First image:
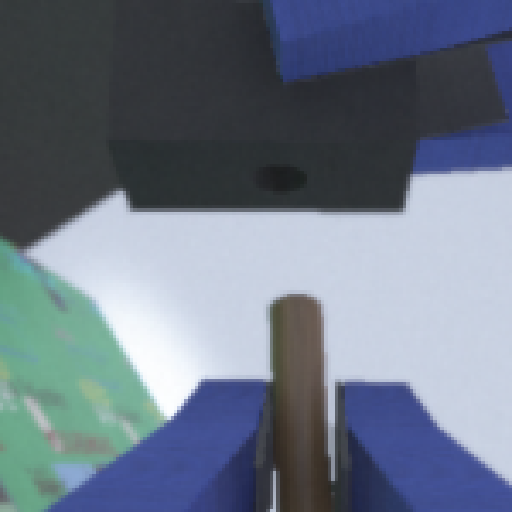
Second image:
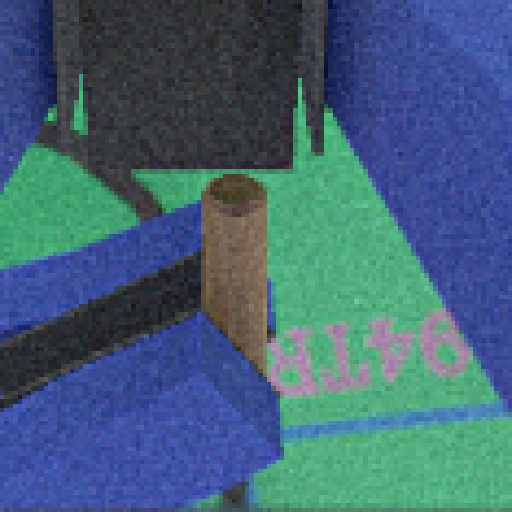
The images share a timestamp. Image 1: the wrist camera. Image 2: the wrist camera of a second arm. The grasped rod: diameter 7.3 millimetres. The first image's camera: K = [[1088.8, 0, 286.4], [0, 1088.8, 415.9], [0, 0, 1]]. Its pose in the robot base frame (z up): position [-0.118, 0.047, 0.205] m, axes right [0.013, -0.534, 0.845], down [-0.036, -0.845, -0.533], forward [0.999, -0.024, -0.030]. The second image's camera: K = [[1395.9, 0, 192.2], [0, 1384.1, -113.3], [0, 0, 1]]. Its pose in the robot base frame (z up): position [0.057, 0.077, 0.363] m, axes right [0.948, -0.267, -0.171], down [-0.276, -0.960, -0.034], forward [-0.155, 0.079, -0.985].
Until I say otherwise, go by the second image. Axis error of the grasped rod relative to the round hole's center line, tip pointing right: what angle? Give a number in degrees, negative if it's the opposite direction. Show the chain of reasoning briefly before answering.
Tip at [234, 188]
20 mm back along its center line: [235, 324]
If it were straight, that would be at [232, 318]
The difference has a component of 3.6 px right
At about 8.58 px/mm, that's 3.6 / 8.58 = 0.4 mm
Its back end leans asin(0.4 / 20) = 1° that way, so its tip points left
=> -1

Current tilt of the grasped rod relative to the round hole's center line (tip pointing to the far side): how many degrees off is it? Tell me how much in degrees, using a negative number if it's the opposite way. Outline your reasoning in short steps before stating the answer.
Tip at [234, 188]
20 mm back along its center line: [235, 324]
If it were straight, that would be at [232, 318]
The difference has a component of 5.6 px to the near side
At about 6.47 px/mm, that's 5.6 / 6.47 = 0.9 mm
Its back end leans asin(0.9 / 20) = 3° that way, so its tip points to the far side
=> 3

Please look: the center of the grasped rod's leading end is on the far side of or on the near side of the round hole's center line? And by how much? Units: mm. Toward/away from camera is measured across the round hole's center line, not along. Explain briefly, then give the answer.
The second image: tip at [234, 188], round hole at [190, 62]
The first image: tip at [295, 301], round hole at [279, 179]
Let g be the gap along the axis, d the offset away from the second image's camera, and s the offset to the right in the second image
s ≈ 4.9 mm
In the second image it looks 13.8 mm out along the axis: 0.8 g - 0.59 d + 0.01 s = 13.8
In the first image it looks 2.3 mm across the axis (right is positive): -1.0 d + 0.04 s = 2.3
Solving: g = 15.6 mm, d = -2.1 mm
=> 2.1 mm to the near side
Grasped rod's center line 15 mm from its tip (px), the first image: [299, 408]
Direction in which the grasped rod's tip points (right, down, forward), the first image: [-0.04, -0.96, 0.26]
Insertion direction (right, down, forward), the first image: [0.01, -0.96, 0.28]
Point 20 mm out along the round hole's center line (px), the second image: [190, 205]
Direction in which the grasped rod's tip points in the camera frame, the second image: [-0.02, -0.89, -0.45]
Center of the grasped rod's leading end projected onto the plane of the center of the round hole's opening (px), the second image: [236, 75]
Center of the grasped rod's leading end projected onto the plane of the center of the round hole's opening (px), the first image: [295, 196]
